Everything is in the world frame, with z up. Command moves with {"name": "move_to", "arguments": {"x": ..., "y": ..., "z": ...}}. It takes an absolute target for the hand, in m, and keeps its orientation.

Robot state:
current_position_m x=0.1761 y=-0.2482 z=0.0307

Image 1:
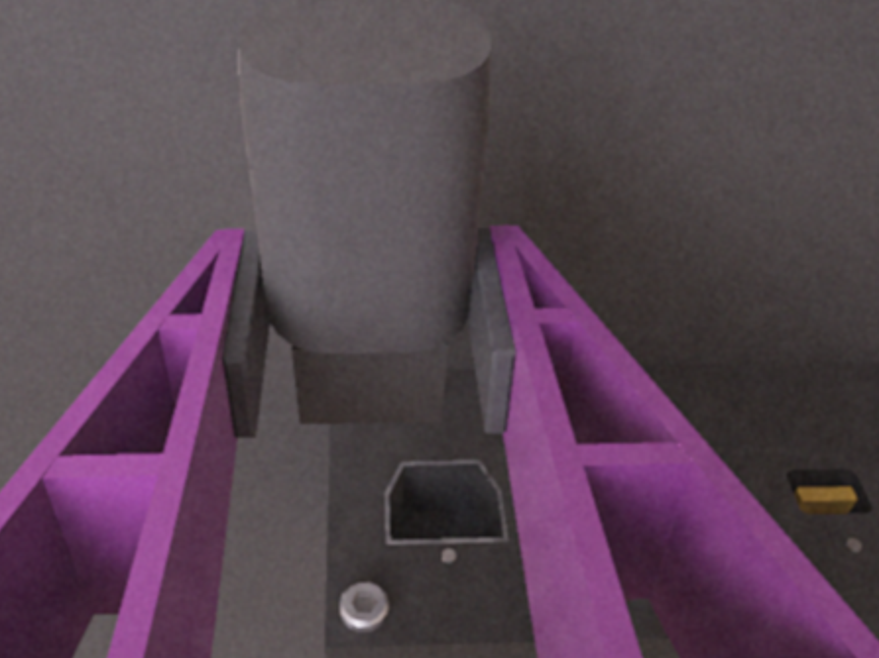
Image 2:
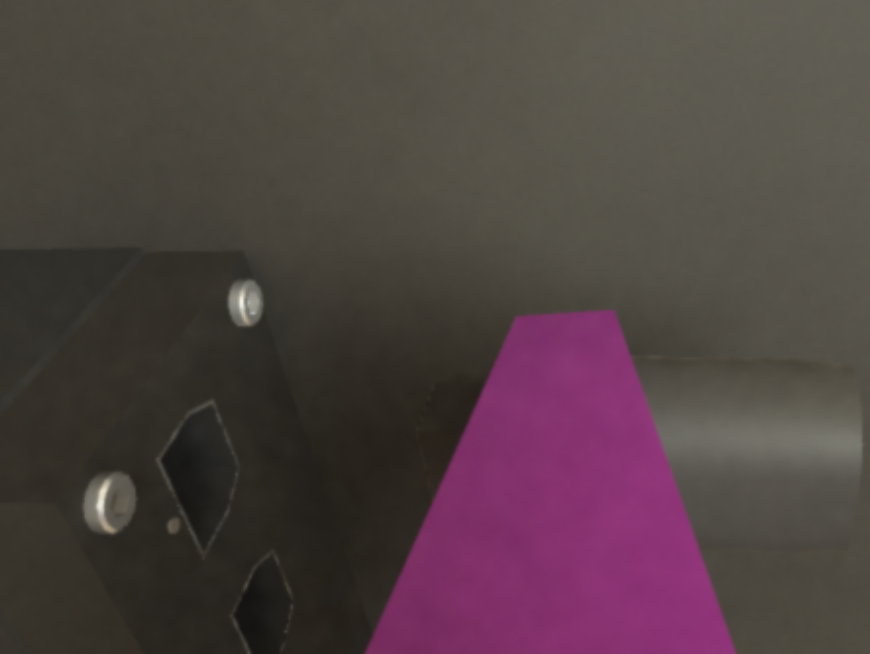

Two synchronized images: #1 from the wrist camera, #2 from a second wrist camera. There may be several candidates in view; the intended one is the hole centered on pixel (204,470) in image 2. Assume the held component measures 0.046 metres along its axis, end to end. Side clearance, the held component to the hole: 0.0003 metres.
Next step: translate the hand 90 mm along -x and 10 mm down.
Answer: {"name": "move_to", "arguments": {"x": 0.0861, "y": -0.2482, "z": 0.0207}}
